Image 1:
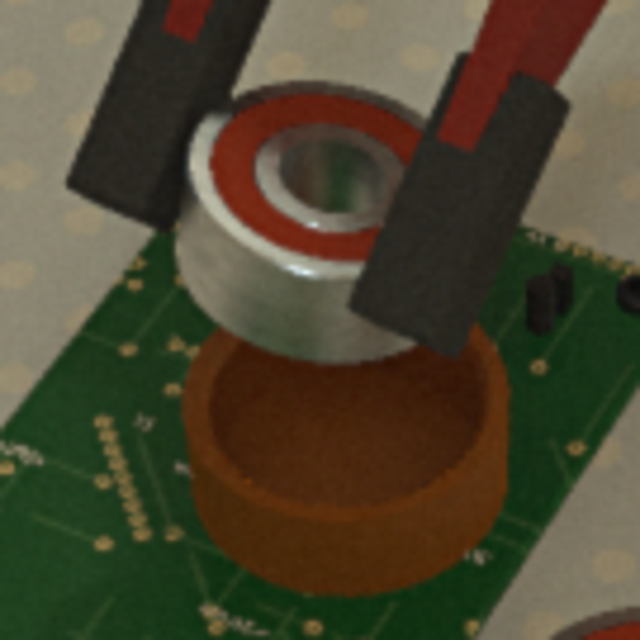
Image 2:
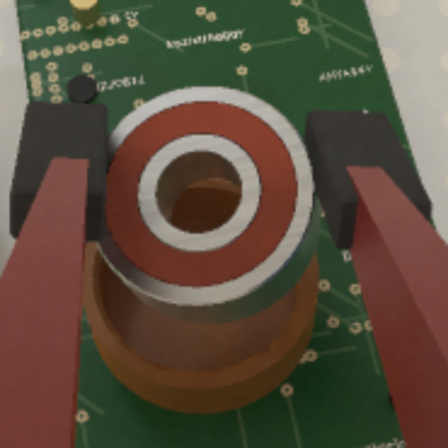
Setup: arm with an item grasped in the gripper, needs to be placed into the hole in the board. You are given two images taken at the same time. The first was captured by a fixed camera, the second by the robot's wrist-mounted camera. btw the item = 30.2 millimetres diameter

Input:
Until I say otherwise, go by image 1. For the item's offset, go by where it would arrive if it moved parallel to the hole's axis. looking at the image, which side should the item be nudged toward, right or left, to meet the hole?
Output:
right
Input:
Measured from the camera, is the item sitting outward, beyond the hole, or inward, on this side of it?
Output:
Outward
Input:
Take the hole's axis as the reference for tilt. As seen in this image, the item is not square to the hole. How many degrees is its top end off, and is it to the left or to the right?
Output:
10.8 degrees, to the right
